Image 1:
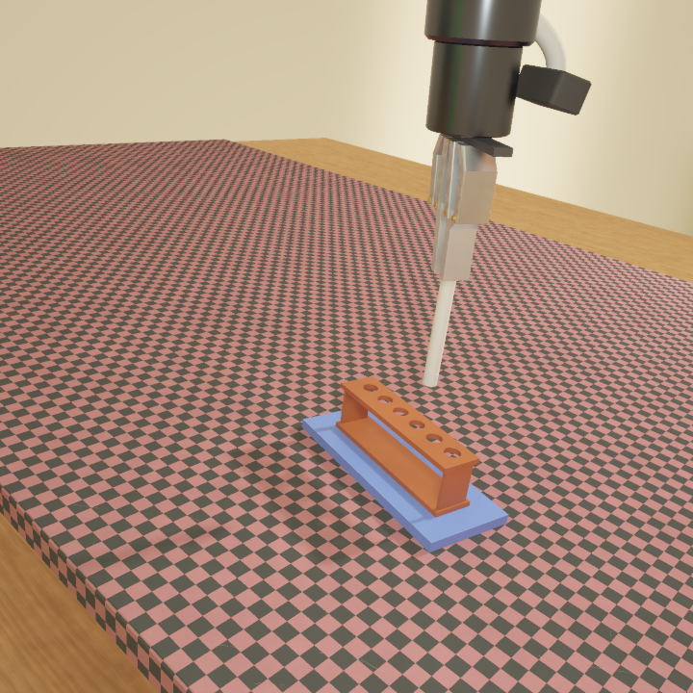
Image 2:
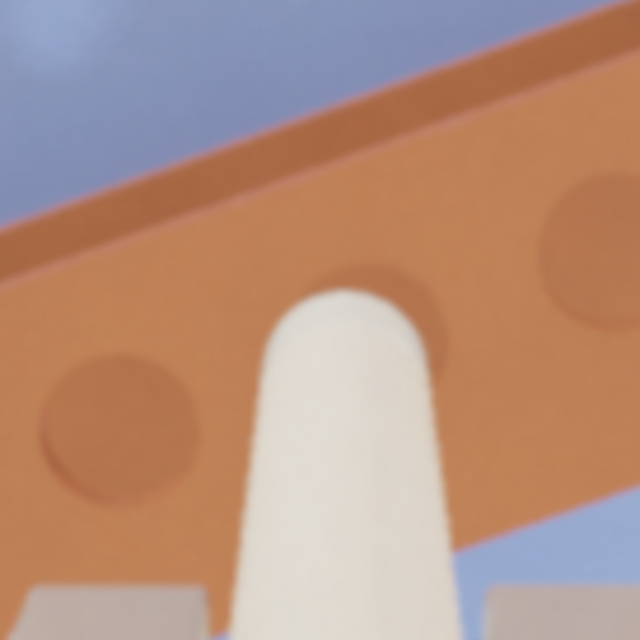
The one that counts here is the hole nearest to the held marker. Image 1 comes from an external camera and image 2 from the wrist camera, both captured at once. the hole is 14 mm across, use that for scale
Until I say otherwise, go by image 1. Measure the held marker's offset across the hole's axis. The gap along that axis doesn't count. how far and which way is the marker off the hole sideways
4 mm right
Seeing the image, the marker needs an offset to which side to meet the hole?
The left
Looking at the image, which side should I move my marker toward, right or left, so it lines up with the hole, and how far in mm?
Left, 4 mm
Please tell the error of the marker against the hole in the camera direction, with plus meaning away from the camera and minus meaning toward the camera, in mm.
+4 mm
